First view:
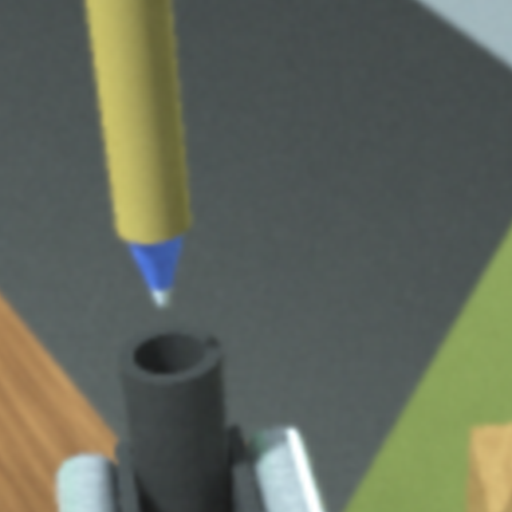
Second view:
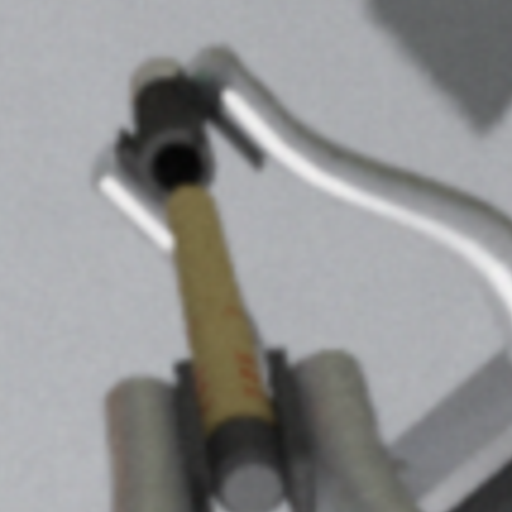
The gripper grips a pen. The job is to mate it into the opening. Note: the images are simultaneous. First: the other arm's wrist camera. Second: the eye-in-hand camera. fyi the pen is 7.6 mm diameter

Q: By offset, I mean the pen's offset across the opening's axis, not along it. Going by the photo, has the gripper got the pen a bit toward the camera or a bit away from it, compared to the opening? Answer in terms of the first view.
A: A bit toward the camera, 1.4 mm.
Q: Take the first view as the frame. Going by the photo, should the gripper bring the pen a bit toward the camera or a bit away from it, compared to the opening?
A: A bit away from the camera, 1.4 mm.
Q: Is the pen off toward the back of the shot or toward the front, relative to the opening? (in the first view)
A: Toward the front
